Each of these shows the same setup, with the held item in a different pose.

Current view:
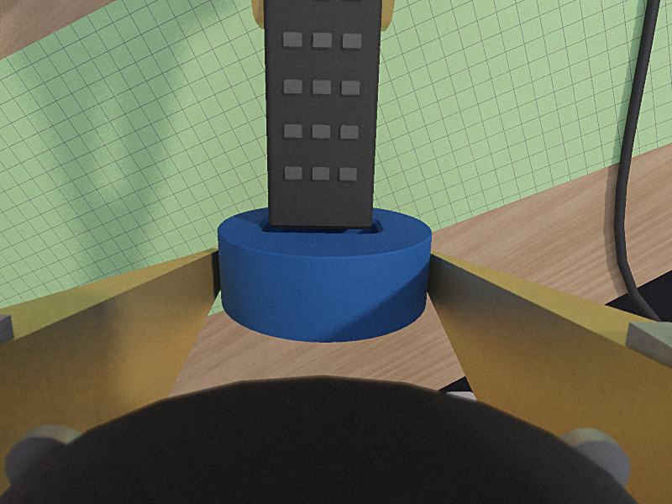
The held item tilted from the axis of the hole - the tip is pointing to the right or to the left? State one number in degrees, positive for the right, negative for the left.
0

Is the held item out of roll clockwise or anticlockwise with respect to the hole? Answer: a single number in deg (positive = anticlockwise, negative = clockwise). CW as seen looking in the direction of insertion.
0

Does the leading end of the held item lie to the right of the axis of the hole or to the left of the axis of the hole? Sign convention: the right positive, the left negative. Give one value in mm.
0.0

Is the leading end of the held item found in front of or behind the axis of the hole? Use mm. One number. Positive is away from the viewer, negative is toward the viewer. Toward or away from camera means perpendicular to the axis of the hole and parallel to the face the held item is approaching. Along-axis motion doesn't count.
0.0

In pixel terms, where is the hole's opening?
(320, 224)

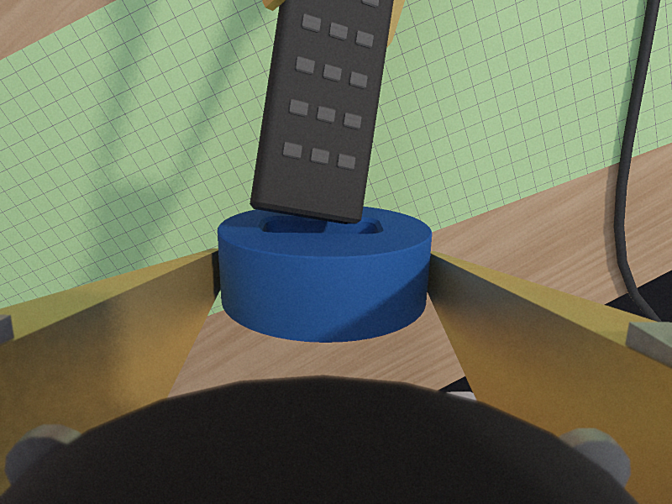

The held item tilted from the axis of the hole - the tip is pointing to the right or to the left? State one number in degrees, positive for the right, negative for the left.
-8

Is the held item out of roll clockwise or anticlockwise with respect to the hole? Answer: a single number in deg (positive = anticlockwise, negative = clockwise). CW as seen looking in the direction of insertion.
+15

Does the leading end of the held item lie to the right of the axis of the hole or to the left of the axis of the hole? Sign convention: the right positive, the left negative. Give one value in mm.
-5.0

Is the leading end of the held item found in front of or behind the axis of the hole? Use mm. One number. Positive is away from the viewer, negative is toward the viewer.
-8.6

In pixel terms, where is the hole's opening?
(320, 224)
